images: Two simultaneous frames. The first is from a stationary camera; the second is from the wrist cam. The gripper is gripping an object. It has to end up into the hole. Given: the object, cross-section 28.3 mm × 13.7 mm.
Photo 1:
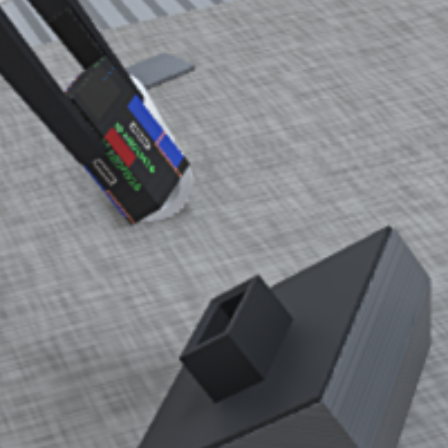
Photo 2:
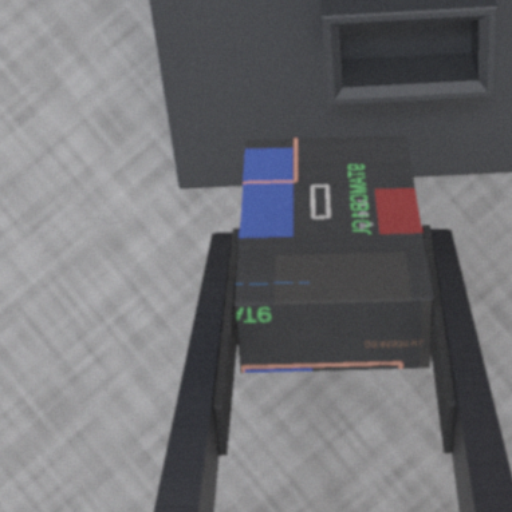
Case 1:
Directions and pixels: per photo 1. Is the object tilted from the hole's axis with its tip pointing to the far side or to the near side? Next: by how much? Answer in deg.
1 degree to the far side
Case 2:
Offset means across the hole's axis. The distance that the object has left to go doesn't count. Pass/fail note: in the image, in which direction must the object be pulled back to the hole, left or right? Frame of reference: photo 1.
Left
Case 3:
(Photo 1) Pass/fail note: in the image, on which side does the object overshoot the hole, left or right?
Right
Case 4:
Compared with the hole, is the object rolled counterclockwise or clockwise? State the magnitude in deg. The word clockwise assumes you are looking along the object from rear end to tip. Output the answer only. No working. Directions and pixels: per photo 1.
2 degrees clockwise
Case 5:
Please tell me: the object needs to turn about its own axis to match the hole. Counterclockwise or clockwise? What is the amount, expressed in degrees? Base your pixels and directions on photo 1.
2 degrees counterclockwise
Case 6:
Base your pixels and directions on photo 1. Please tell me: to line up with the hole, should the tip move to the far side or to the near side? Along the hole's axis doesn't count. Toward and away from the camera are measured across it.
near side
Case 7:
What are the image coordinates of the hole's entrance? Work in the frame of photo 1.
[218, 315]
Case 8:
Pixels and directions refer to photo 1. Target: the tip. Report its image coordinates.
[161, 194]
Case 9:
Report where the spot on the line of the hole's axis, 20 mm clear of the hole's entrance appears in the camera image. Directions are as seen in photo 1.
[181, 268]
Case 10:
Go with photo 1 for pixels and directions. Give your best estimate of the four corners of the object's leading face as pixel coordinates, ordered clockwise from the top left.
[161, 181], [190, 164], [161, 208], [131, 226]
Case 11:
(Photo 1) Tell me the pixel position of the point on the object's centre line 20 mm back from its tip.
[123, 146]
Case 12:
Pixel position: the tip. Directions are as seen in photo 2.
[326, 168]
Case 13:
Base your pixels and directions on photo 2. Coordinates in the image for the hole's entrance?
[410, 58]
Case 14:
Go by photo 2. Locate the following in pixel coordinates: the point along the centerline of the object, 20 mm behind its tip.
[329, 236]
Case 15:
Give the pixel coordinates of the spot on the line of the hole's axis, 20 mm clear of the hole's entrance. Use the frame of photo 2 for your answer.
[417, 106]
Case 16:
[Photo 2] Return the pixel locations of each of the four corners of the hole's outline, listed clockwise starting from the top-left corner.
[339, 31], [480, 23], [479, 84], [342, 92]
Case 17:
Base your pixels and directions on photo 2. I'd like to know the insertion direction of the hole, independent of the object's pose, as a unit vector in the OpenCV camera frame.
[0.01, -0.54, 0.84]
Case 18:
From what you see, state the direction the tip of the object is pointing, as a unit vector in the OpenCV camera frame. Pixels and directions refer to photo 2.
[-0.01, -0.54, 0.84]
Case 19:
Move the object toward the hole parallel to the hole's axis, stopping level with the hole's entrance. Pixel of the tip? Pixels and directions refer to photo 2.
[325, 64]
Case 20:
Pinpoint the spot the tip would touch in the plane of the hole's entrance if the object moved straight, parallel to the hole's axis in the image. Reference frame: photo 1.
[233, 286]
